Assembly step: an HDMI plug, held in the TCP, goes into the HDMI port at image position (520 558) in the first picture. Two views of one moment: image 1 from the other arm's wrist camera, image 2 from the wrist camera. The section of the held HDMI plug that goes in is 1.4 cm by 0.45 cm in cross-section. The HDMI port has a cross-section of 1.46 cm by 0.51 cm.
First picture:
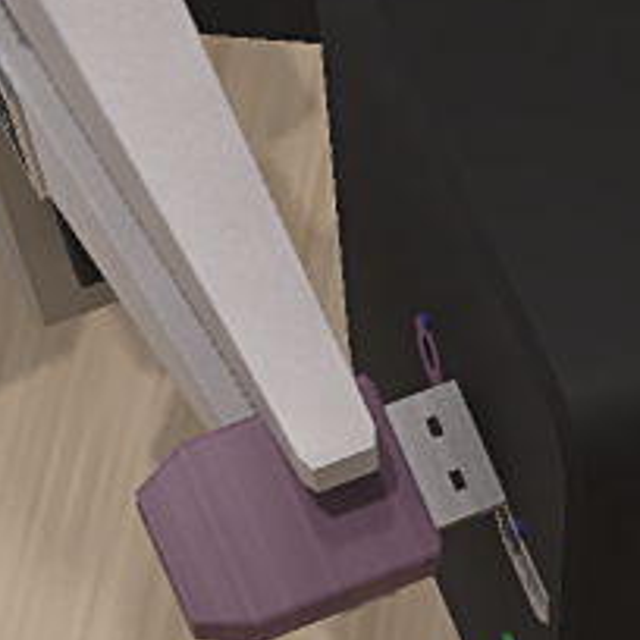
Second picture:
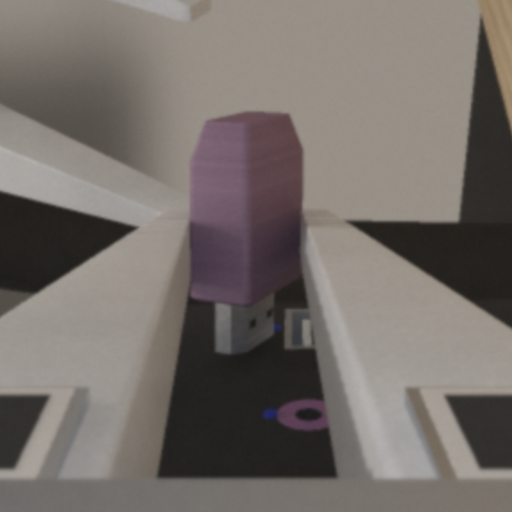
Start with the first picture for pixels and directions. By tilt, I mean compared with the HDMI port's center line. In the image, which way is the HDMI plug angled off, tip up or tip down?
Tip up
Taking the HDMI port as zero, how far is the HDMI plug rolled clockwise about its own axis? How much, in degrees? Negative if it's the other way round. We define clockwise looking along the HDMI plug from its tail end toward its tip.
24
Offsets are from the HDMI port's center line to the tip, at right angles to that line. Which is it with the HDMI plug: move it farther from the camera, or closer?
Move it farther from the camera, 2 mm.
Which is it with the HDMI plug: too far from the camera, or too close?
Too close to the camera, 2 mm.
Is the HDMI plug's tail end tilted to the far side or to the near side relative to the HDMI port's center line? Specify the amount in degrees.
Near side, 2°
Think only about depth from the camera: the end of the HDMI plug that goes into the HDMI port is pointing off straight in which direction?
Away from the camera
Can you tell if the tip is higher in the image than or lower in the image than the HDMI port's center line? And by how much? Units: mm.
Higher, 13 mm
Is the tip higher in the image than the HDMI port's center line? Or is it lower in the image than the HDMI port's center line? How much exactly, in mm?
Higher, 13 mm
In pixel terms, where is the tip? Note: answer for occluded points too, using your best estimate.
[479, 445]
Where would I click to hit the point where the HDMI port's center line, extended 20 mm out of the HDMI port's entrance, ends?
[348, 609]
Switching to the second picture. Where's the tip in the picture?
[248, 342]
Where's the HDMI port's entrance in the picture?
[306, 328]
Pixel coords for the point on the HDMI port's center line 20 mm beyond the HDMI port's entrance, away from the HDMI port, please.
[304, 214]
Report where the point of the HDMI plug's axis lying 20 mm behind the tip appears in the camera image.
[248, 219]
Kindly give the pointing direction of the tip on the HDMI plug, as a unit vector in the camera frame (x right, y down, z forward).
[0.00, 0.99, 0.17]
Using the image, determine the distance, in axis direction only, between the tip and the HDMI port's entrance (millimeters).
2 mm
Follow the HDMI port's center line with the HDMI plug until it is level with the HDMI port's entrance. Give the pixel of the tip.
[248, 351]
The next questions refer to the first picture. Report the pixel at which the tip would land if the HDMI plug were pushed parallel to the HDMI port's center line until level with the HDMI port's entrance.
[493, 441]
